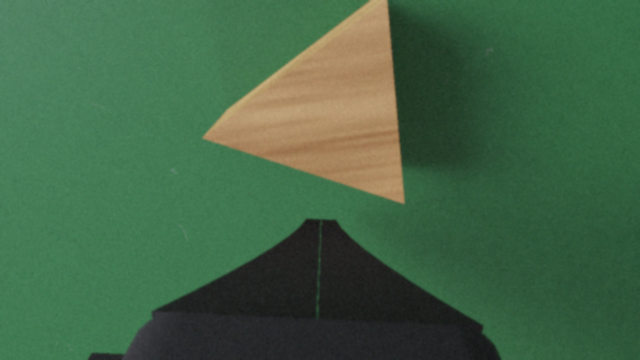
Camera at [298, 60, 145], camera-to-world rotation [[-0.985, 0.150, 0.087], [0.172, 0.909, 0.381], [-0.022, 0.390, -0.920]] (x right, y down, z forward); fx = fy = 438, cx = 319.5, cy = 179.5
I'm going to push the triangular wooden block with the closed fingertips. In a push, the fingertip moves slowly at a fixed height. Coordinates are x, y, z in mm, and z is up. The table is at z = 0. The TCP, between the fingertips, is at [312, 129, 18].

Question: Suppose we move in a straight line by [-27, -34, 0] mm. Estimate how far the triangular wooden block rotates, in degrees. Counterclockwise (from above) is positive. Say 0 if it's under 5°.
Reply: 46

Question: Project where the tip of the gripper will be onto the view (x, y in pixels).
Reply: [391, 115]

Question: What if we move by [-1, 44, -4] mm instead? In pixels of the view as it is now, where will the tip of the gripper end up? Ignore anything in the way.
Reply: [343, 325]

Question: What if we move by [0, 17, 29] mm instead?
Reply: [328, 329]

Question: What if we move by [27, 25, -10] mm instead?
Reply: [262, 283]
